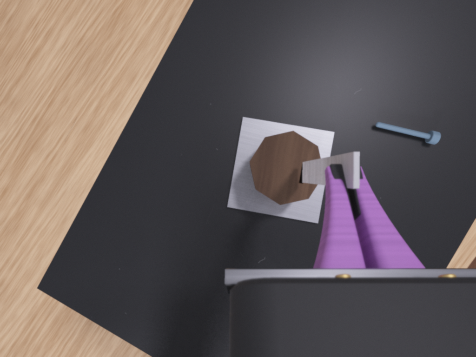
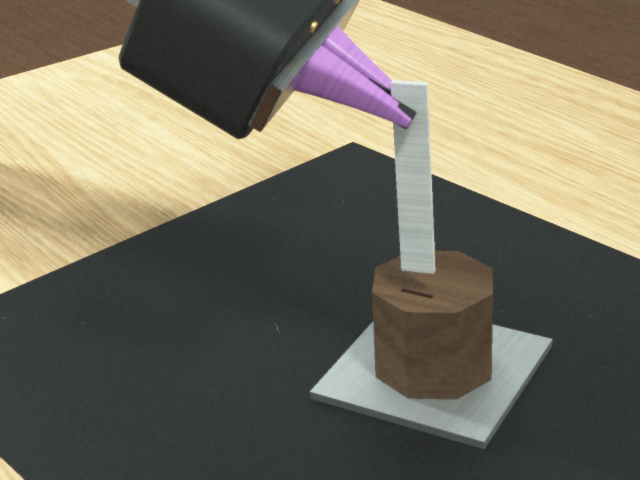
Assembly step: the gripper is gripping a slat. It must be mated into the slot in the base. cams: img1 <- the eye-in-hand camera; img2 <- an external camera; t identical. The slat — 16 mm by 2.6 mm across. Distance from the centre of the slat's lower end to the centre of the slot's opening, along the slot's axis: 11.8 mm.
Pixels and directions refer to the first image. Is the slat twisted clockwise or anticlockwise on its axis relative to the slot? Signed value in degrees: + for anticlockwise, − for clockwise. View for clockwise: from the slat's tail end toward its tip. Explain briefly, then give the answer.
Across its tip, its midline runs from [304, 182] to [304, 162]
Matched to the slot, that would run from [302, 182] to [305, 162]
So it's rolled about 10° anticlockwise
Answer: 10
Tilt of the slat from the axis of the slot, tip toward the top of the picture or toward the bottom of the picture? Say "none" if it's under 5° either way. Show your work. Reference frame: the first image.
Tip at [304, 172]
50 mm back along its center line: [323, 171]
If it were straight, that would be at [319, 170]
The difference has a component of 1.2 px toward the bottom of the picture
At about 1.66 px/mm, that's 1.2 / 1.66 = 0.7 mm
Its tail end leans asin(0.7 / 50) = 1° that way, so its tip points toward the top of the picture
Answer: none
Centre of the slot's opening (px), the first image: [302, 173]
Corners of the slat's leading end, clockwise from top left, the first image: [302, 162], [305, 162], [305, 182], [302, 182]
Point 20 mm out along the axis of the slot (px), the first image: [307, 172]
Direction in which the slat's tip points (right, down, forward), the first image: [0.00, -0.02, 1.00]
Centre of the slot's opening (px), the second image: [416, 292]
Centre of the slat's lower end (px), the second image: [418, 270]
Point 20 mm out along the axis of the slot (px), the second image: [416, 256]
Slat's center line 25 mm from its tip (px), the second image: [416, 225]
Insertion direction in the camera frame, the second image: [0.06, 0.87, 0.49]
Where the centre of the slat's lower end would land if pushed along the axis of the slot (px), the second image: [418, 291]
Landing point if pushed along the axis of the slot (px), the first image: [301, 172]
